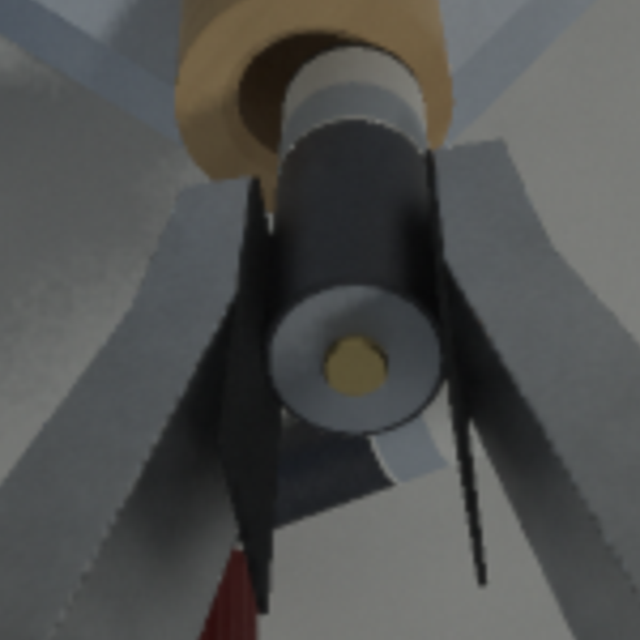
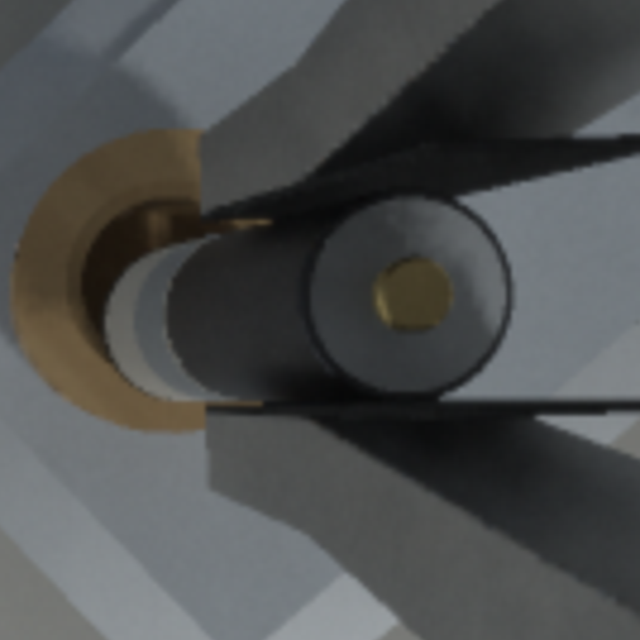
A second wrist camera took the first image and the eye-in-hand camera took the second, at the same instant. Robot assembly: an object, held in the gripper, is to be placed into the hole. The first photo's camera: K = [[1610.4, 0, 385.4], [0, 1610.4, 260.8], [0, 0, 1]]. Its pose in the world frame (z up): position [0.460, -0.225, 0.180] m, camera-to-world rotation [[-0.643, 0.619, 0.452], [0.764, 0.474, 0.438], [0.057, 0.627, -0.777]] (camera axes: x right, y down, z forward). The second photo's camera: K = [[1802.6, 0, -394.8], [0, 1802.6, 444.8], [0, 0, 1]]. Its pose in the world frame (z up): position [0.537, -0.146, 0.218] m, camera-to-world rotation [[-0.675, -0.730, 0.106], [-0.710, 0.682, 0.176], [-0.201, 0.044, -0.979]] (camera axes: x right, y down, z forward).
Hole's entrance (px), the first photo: (314, 107)
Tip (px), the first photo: (354, 106)
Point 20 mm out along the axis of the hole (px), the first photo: (319, 224)
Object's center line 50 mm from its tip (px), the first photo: (355, 361)
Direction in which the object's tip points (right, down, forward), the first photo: [-0.02, -0.47, 0.88]
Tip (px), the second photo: (175, 324)
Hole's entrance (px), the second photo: (169, 281)
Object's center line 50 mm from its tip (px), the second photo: (408, 295)
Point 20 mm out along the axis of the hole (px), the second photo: (195, 270)
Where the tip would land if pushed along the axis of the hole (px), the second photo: (174, 324)
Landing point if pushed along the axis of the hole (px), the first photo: (353, 98)

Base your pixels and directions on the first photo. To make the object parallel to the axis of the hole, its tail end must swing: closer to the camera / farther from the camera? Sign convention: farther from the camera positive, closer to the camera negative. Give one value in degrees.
11

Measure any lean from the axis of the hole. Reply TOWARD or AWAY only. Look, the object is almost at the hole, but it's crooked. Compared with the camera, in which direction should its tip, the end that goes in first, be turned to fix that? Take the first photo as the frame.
TOWARD

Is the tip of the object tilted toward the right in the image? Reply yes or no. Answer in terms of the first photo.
yes

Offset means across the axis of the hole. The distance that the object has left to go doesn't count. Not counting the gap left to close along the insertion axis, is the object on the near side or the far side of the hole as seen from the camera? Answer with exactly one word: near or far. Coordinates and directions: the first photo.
near

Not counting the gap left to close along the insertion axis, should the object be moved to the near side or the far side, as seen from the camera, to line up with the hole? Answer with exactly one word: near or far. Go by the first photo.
far

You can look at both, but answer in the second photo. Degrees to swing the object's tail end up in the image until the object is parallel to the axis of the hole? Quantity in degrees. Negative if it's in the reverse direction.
-1

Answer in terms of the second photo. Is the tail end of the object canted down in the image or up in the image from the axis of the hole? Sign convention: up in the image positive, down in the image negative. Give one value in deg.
1
